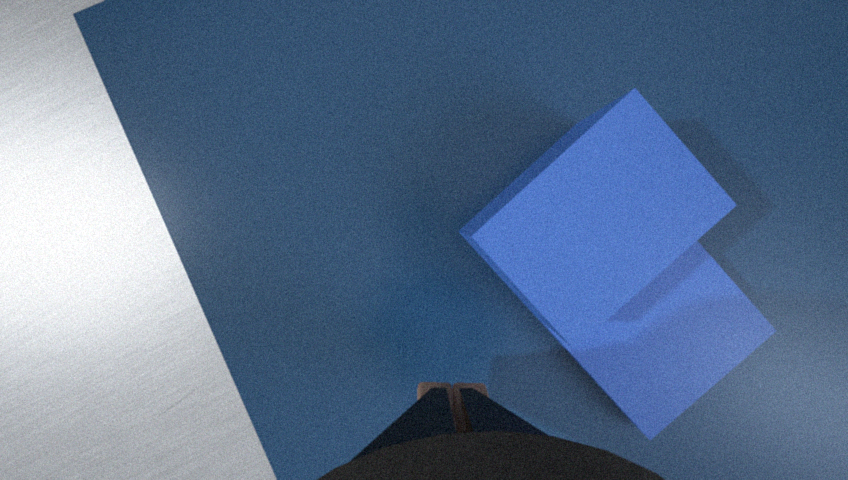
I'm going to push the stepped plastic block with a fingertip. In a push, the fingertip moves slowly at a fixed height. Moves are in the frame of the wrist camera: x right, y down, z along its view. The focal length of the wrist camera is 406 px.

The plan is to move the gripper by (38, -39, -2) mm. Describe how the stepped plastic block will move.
It slides along with almost no turn.

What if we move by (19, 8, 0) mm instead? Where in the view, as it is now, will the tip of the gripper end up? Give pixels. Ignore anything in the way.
(509, 435)
